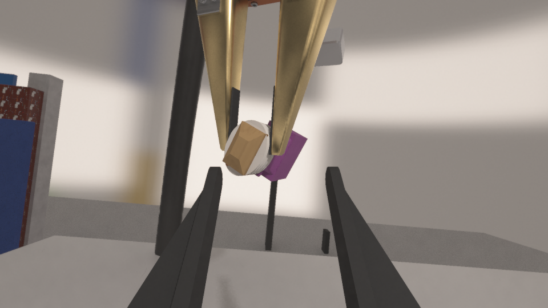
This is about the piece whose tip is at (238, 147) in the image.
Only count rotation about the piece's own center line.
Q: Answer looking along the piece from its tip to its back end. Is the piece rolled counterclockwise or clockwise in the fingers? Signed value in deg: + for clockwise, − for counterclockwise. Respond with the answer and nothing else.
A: 25
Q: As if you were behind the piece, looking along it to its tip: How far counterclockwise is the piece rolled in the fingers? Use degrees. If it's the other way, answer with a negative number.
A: 25
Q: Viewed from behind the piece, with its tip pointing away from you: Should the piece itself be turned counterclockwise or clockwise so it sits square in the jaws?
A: Clockwise
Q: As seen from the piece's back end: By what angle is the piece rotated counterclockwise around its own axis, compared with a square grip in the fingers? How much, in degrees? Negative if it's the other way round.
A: 25
